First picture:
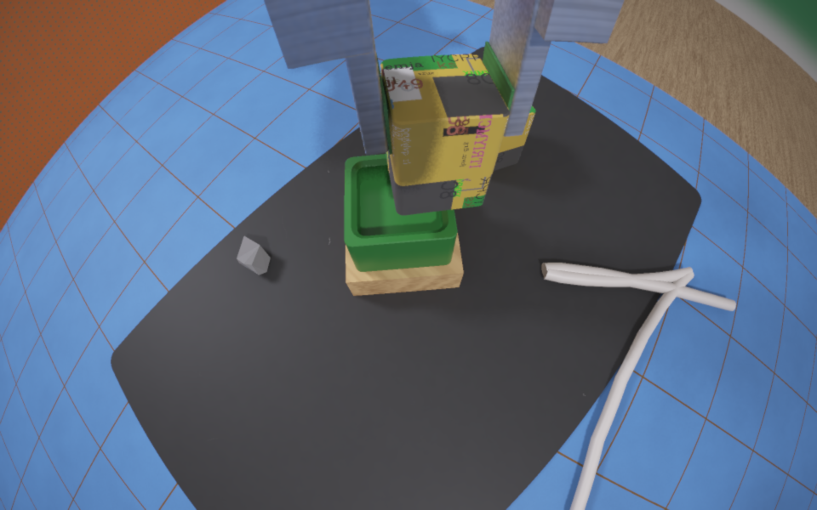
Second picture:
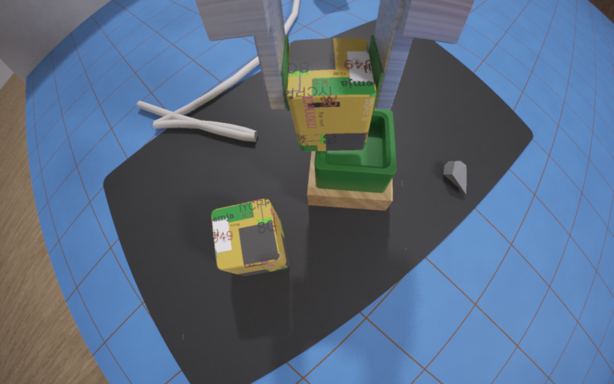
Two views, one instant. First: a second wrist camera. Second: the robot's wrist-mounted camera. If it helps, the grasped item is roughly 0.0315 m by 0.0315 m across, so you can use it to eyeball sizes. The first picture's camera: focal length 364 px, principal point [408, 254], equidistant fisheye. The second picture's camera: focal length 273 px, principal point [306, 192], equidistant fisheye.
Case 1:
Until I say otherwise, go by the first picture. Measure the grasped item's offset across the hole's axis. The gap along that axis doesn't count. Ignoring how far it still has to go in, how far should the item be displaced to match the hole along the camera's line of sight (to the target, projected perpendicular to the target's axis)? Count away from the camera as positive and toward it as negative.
-0.9 mm

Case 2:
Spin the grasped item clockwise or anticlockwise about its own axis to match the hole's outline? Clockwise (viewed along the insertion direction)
Clockwise

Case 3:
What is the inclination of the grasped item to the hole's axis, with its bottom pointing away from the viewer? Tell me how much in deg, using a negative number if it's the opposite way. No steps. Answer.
-4

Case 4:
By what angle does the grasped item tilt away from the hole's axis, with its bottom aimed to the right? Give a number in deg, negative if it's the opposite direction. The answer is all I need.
-2

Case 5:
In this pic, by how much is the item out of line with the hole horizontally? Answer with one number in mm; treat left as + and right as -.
-13.6 mm

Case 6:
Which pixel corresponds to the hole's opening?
[397, 193]

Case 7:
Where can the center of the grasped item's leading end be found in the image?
[433, 176]

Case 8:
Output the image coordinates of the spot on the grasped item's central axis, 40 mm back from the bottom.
[441, 89]

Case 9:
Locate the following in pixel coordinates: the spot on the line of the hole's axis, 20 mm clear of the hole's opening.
[394, 162]

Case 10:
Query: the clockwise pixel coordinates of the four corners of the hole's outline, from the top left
[356, 164], [434, 158], [444, 227], [356, 234]

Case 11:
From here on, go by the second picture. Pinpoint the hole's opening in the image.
[356, 135]

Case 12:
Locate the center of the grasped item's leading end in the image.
[331, 123]

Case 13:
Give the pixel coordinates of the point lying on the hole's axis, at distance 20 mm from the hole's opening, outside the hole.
[361, 113]

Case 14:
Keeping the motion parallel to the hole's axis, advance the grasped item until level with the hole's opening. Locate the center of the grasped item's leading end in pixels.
[331, 133]

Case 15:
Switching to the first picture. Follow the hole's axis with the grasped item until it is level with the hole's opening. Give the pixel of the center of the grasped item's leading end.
[432, 191]

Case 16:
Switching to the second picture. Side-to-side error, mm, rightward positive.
-13.6 mm
